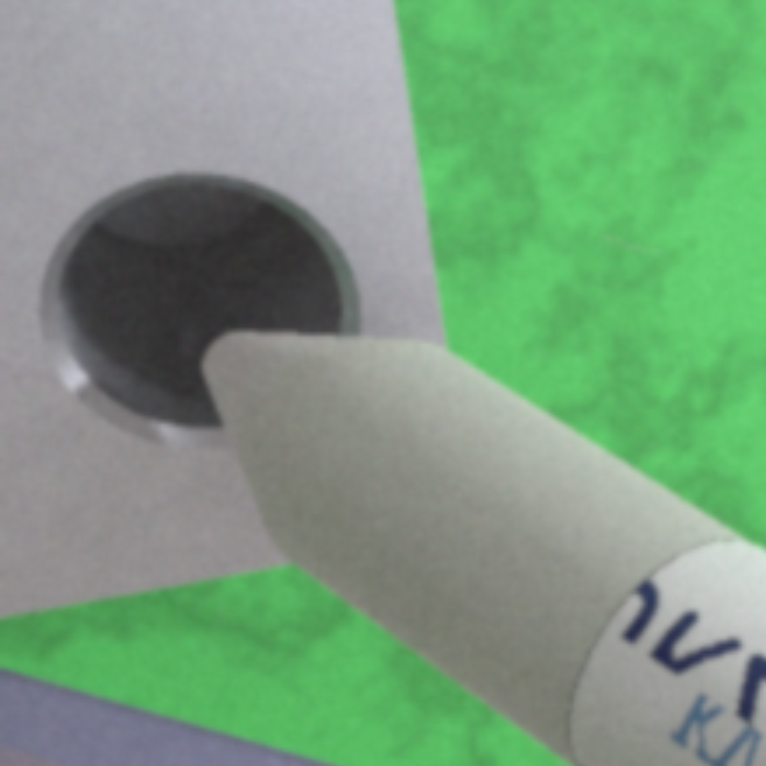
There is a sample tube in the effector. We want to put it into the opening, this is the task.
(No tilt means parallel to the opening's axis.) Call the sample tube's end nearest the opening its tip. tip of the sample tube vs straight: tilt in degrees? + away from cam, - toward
-12°
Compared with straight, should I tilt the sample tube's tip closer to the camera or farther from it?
Farther from the camera.
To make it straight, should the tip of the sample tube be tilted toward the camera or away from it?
The tip should be tilted 12° away from the camera.
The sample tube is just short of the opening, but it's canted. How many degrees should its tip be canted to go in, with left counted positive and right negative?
-28°
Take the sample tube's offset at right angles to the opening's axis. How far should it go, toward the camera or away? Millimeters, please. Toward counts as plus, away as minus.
+3 mm
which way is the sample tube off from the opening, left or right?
right
